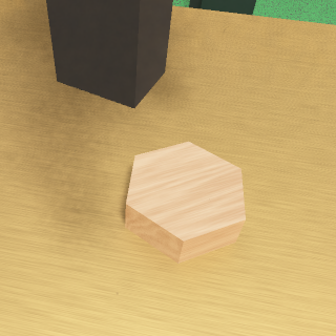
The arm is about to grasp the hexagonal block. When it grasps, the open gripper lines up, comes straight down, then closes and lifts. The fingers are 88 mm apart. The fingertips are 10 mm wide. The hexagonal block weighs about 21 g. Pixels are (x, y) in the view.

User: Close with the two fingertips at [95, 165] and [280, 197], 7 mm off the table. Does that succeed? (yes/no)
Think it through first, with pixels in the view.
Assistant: Way in: clear.
The fingers overlap it by 10 mm from their tips.
Width at the pads: 48 mm
Once gripped, the pads press on it head-on.
Weight: about 21 g
Center of mass: [183, 197], 11 mm horizontally from the middle of where it's gripped
The pads can hold that.
Answer: yes
